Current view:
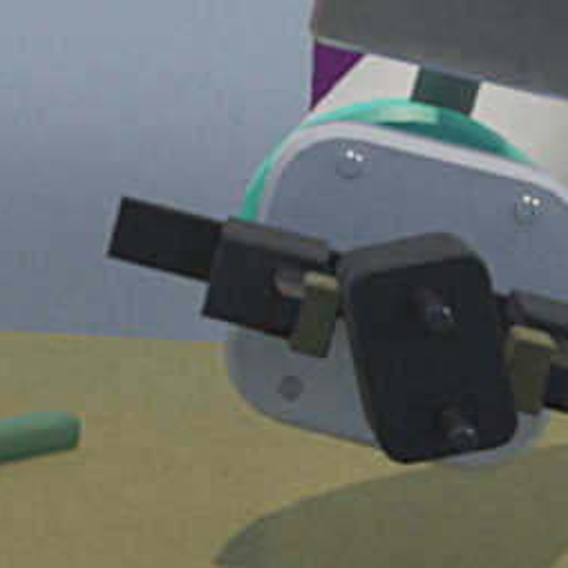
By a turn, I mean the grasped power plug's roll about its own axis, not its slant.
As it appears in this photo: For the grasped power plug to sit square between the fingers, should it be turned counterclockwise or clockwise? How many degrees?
clockwise, 26°
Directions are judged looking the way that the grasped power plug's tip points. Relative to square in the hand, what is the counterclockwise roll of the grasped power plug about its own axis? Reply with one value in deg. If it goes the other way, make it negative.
-26
